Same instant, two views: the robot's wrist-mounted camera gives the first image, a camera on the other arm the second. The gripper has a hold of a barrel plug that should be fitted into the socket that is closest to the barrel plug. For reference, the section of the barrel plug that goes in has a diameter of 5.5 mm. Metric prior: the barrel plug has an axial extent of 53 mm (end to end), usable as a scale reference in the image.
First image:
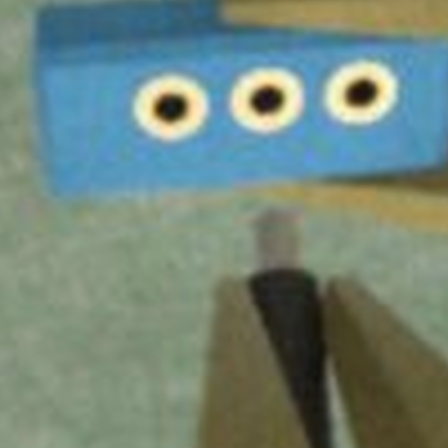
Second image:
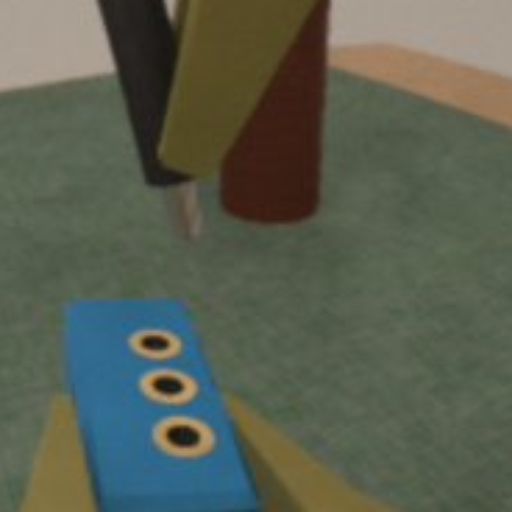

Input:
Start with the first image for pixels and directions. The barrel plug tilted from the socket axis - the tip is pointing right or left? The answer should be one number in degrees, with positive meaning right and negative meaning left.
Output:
5.9

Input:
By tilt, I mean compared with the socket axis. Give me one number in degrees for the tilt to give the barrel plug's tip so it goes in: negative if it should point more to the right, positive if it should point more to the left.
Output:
+5.9°

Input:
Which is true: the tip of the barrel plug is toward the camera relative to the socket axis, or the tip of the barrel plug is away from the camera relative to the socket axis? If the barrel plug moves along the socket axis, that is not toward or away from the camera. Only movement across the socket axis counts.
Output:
Toward

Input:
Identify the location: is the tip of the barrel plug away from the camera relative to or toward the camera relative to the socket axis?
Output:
Toward

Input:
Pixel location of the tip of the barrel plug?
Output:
(274, 215)

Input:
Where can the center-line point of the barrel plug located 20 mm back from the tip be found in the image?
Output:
(284, 352)

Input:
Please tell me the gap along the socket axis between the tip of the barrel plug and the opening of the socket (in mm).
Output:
28.9 mm

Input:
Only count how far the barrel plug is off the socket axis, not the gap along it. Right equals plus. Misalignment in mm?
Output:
-2.5 mm

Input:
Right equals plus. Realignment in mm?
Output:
2.5 mm

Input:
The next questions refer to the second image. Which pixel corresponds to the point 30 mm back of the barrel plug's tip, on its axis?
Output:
(147, 62)

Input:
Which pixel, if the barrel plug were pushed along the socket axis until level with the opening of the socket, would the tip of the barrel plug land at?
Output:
(170, 377)

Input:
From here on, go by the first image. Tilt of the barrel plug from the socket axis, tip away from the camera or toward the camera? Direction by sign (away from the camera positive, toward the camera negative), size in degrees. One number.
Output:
-16.5

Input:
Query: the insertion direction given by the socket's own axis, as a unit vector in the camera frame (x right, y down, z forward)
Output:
[0.00, -0.54, 0.84]

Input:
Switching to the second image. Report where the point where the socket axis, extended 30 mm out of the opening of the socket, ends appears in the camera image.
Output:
(187, 236)

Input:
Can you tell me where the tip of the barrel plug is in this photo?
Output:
(188, 235)

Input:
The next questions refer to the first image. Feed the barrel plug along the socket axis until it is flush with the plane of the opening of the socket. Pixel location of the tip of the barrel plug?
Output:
(249, 96)

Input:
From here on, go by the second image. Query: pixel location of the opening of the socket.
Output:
(168, 385)

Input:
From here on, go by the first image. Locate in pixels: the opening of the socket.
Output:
(267, 100)

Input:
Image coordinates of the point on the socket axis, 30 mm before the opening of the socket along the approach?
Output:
(296, 225)
